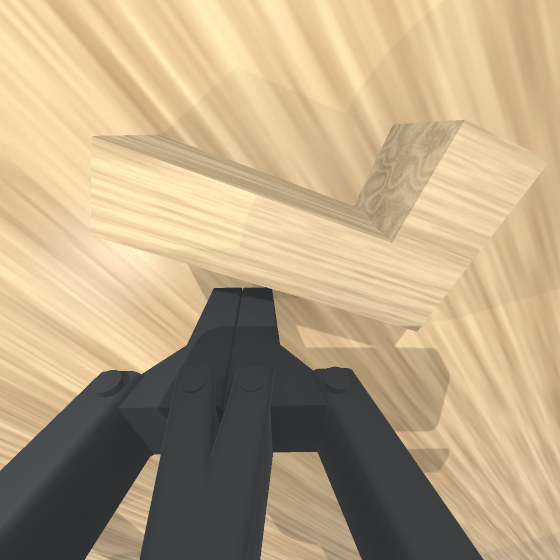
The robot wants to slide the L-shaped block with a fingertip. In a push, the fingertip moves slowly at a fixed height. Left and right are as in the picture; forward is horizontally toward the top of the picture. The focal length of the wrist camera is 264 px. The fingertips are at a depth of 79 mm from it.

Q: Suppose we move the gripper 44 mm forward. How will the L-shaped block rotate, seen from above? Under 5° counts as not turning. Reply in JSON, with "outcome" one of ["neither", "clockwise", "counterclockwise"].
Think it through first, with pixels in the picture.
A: The push goes from (245, 312) to (234, 147).
In the picture, it goes mostly up.
The center of mass is at (315, 220).
The push's line passes left of the center of mass.
Pushing up, left of the center of mass, turns it clockwise.
Answer: {"outcome": "clockwise"}

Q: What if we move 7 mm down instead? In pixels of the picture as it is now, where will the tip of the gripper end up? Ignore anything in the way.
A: (247, 300)

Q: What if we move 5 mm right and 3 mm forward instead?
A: (262, 302)

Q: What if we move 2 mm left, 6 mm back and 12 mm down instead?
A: (242, 305)
